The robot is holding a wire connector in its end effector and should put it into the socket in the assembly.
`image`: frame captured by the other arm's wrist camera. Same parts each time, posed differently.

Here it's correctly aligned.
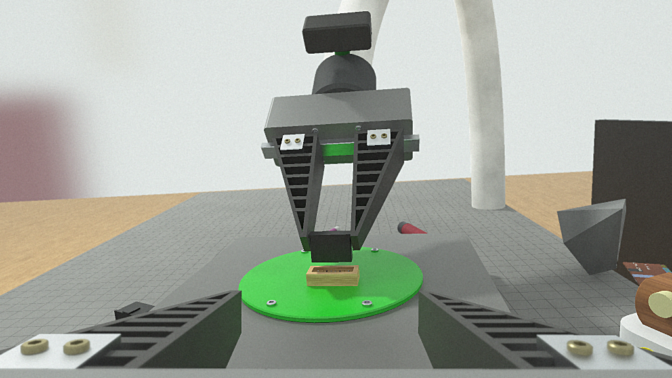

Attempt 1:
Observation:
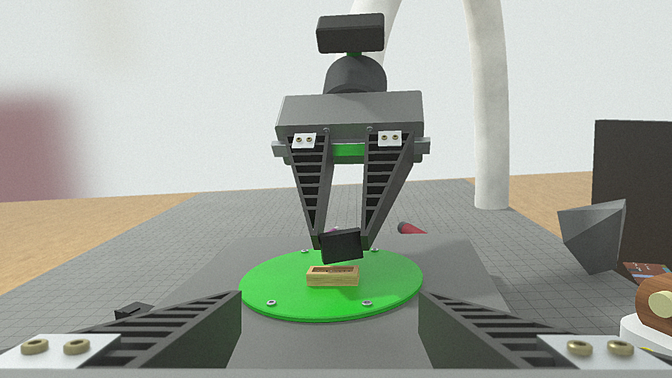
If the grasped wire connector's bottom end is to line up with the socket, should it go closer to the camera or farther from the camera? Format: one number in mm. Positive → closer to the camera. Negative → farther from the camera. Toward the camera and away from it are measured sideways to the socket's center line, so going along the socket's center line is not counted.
-0.8
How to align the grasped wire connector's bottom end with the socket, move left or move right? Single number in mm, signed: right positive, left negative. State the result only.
-7.0
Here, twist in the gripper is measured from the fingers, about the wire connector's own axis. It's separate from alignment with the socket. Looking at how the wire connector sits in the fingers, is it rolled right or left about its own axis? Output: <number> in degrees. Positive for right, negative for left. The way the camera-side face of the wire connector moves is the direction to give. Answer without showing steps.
+20
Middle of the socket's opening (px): (332, 269)
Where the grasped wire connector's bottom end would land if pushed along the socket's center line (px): (343, 269)
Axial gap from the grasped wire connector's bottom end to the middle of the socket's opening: 6.7 mm

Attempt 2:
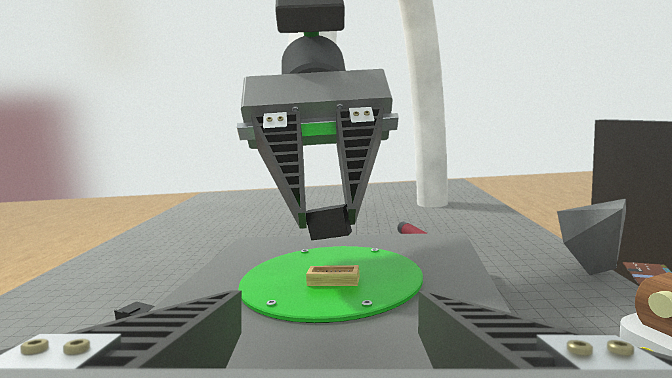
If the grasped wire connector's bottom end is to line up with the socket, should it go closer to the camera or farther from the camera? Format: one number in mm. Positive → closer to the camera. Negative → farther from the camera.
-2.0
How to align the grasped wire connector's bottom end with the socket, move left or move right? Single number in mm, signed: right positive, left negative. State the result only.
-0.7
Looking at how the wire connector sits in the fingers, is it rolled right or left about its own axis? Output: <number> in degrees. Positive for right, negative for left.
-23
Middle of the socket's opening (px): (332, 269)
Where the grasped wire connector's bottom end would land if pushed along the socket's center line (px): (333, 270)
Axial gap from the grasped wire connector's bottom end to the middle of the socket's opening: 23.6 mm

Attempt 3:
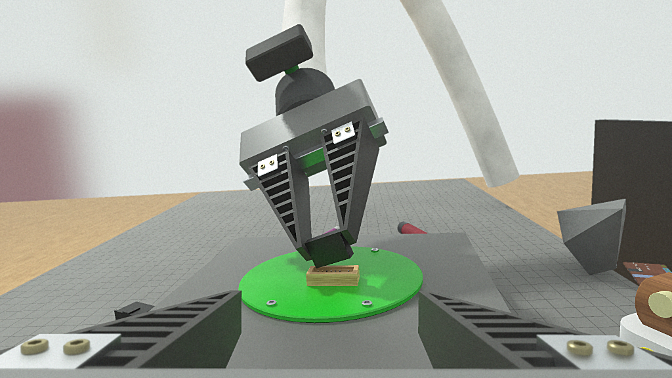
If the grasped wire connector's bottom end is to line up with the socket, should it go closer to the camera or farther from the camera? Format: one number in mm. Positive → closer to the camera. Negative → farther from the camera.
+1.0
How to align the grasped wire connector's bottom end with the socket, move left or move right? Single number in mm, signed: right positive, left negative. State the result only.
-1.7
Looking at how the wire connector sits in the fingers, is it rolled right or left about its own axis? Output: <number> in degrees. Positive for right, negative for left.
-12
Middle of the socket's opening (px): (332, 269)
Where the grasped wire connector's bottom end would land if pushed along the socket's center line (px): (335, 268)
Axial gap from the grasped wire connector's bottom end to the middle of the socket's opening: 5.3 mm

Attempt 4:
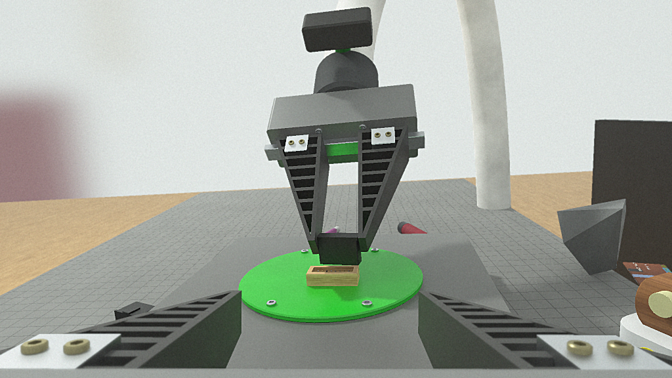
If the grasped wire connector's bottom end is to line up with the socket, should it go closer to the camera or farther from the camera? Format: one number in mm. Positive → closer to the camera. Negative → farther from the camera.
-2.9
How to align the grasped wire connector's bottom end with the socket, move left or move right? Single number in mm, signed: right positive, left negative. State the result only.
-5.6
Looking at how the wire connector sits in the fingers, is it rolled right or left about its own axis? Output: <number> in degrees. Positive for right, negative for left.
-11
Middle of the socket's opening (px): (332, 269)
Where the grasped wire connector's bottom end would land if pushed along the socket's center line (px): (341, 270)
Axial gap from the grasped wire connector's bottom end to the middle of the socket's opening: 5.4 mm

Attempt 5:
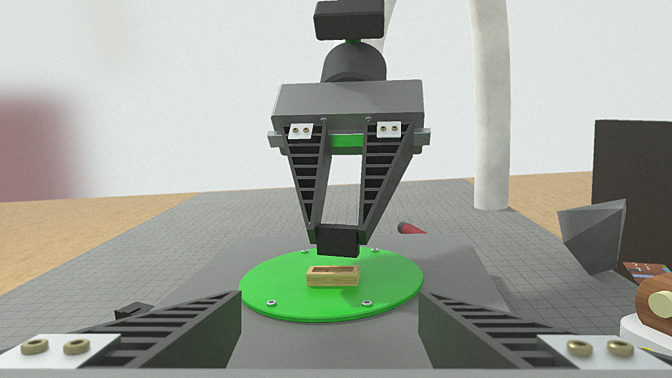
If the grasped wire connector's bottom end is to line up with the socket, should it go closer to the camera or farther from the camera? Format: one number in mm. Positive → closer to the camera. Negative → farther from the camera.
-5.9
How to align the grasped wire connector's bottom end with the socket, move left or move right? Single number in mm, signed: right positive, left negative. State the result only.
-4.2
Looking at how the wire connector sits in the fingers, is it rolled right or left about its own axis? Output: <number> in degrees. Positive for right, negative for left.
-9
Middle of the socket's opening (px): (332, 269)
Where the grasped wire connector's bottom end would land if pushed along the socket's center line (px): (339, 272)
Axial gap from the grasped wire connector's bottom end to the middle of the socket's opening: 12.2 mm

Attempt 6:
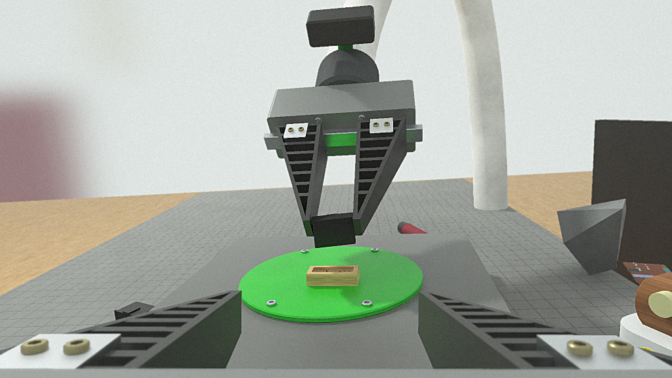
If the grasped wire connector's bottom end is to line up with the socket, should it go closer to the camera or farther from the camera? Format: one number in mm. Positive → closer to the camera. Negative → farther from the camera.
-0.4
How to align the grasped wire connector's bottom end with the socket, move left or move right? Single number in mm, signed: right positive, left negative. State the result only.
-2.6
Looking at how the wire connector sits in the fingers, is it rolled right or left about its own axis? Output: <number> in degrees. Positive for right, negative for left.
+13
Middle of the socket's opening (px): (332, 269)
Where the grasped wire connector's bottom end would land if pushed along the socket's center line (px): (336, 269)
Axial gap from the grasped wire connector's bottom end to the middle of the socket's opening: 18.0 mm

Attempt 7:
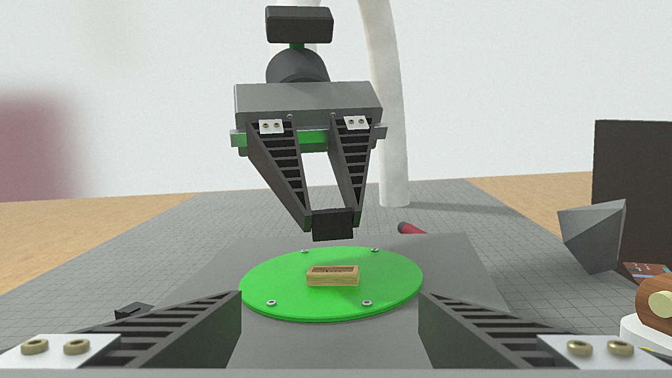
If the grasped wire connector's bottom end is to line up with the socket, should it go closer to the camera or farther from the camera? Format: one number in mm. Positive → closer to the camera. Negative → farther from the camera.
+1.8
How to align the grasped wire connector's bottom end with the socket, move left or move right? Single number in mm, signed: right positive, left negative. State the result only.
-1.6
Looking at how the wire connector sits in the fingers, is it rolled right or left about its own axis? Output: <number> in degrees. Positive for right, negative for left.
-12
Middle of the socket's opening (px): (332, 269)
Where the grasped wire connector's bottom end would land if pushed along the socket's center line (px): (335, 268)
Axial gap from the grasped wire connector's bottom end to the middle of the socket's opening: 21.2 mm
